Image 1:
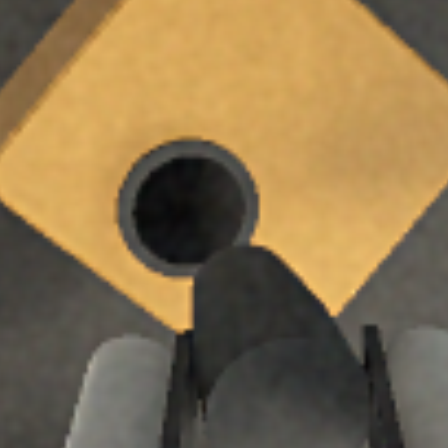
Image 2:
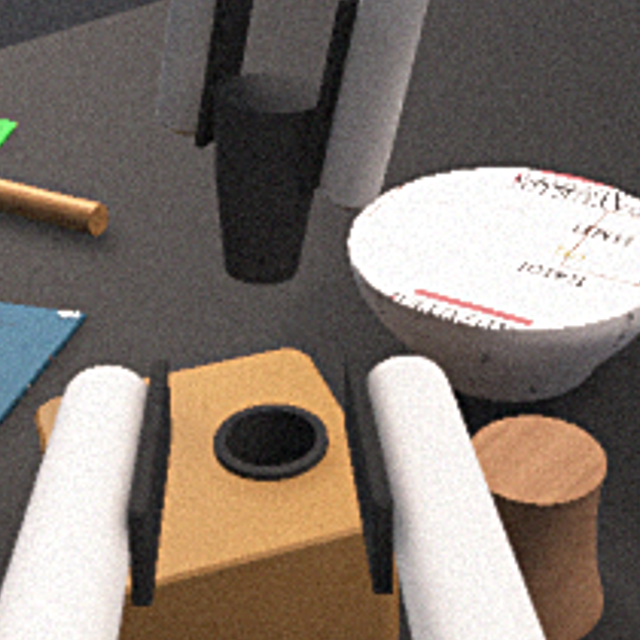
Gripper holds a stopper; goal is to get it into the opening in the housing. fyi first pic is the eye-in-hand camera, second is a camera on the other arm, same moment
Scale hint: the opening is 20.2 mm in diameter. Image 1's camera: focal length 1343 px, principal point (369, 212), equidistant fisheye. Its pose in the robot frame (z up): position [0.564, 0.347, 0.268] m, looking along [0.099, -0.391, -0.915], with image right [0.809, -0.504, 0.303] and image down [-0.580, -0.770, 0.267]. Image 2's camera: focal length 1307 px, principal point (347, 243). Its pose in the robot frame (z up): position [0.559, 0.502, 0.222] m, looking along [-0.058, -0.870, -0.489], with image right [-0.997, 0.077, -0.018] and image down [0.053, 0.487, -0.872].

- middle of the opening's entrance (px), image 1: (189, 211)
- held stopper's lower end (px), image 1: (242, 291)
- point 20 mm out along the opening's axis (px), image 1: (211, 244)
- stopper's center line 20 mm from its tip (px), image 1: (265, 351)
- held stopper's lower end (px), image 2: (261, 267)
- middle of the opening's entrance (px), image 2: (270, 437)
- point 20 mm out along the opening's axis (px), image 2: (266, 362)
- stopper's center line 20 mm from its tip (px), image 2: (265, 178)
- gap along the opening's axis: 43.4 mm
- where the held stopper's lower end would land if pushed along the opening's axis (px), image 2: (271, 437)
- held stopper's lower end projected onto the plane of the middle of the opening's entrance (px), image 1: (189, 212)
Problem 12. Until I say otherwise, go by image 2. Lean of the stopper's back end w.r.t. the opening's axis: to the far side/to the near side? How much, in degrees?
1° to the far side
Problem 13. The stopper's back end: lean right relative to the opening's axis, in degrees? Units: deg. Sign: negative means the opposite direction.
5
